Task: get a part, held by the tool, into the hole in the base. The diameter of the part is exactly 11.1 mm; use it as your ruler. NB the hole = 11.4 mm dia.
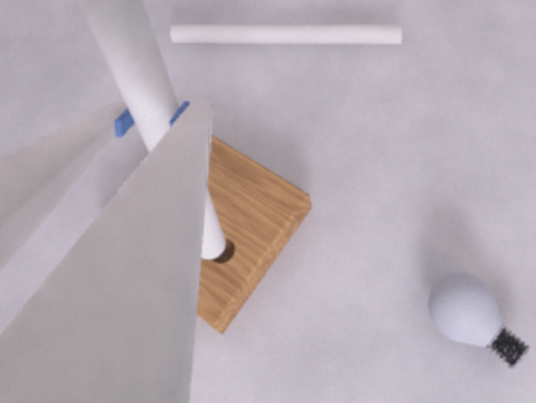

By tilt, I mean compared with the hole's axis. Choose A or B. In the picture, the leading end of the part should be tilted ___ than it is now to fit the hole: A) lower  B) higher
B
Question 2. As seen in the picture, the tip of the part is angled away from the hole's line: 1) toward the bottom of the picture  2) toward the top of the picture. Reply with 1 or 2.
1
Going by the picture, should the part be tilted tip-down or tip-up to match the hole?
tip-up
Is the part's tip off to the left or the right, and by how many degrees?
The left, 4°
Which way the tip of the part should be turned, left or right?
It should be turned to the right.
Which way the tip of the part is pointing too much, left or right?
It points too much to the left.
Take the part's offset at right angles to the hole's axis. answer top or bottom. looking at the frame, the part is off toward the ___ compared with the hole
bottom
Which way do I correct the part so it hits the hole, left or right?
left
